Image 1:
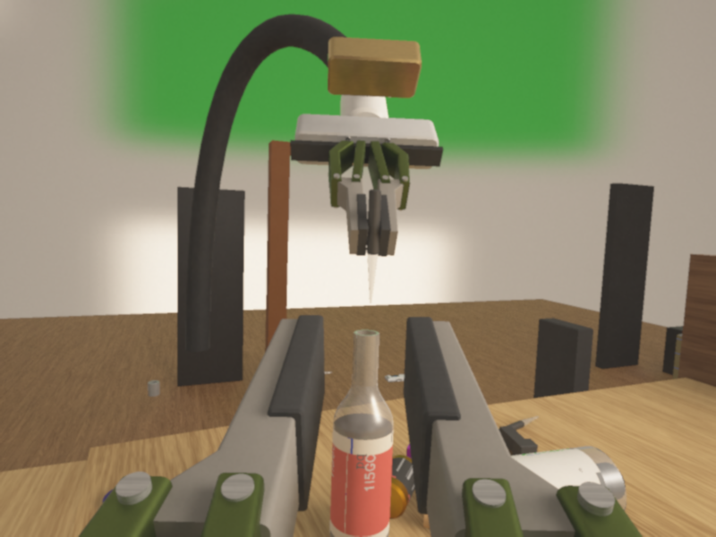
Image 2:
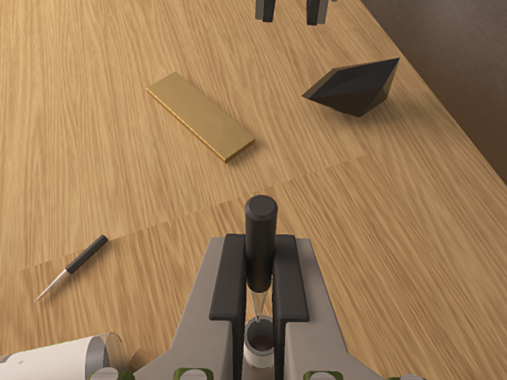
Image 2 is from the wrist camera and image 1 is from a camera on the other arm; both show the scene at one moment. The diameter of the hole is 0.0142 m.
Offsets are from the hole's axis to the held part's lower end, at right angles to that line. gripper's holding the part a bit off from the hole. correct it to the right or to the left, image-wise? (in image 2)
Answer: to the right
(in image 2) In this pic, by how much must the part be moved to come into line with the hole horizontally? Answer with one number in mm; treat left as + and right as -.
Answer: -2.0 mm
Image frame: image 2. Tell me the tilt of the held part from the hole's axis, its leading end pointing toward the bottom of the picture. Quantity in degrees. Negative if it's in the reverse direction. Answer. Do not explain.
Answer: 7
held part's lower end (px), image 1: (370, 302)
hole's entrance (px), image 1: (366, 332)
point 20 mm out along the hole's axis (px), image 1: (367, 304)
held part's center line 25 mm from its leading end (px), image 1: (372, 268)
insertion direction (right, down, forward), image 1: [-0.03, 1.00, 0.09]
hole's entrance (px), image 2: (262, 334)
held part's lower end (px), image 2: (258, 320)
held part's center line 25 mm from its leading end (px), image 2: (258, 294)
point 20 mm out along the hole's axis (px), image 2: (262, 324)
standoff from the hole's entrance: 21.6 mm
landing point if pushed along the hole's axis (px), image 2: (258, 332)
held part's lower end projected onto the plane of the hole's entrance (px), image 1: (369, 333)
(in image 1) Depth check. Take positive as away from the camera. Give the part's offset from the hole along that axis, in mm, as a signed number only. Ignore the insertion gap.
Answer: -0.8
